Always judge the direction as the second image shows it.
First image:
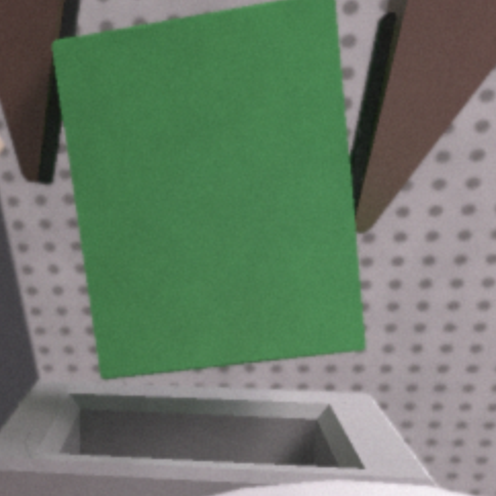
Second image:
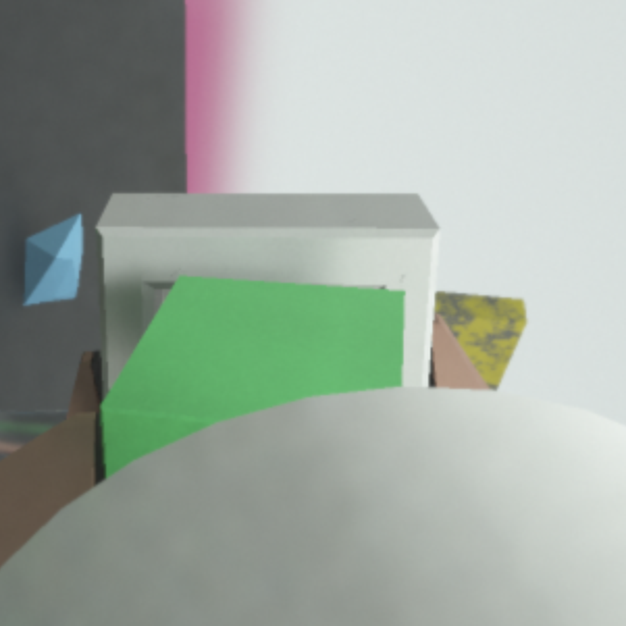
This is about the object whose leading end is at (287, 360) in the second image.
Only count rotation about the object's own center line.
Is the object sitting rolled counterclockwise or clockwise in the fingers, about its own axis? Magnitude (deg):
0°

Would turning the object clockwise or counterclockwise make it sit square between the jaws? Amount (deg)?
0°
